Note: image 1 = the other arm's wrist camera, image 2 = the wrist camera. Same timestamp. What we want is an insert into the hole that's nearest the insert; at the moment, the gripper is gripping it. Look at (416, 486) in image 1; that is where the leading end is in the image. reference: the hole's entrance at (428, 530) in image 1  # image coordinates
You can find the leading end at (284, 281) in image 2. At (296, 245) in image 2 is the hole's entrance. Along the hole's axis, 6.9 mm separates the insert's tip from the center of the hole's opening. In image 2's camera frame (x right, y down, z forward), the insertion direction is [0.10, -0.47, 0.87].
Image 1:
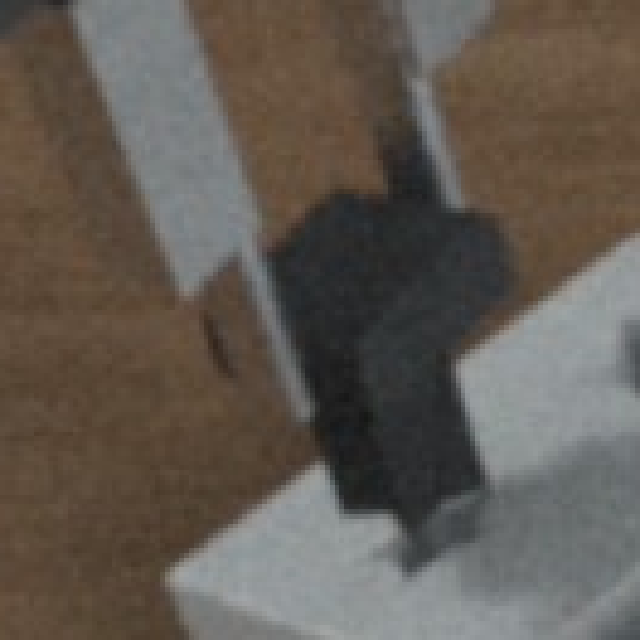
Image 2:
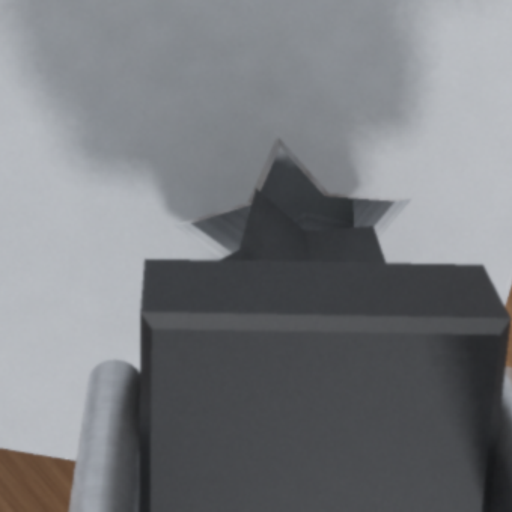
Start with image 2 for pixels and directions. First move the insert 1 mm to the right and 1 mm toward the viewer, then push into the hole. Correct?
Not yet. Swing the insert's back end 5 degrees to the left and 9 degrees away from the viewer, pivoting on its leading end. Roll it 7 degrees clockwise, as seen from its back end. Then make that move, and slide it straight in.
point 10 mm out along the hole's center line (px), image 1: (408, 473)
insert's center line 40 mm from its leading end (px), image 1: (344, 261)
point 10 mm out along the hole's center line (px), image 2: (294, 293)
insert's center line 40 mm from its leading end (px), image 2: (317, 481)
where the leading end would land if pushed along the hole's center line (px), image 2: (286, 248)
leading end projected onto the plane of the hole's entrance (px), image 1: (430, 525)
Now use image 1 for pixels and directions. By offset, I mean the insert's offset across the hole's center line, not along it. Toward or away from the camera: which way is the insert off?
Away from the camera
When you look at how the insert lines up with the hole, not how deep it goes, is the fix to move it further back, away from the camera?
No
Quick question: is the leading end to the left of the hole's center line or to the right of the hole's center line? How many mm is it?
right, 1 mm
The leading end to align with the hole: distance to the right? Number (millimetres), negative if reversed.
-1
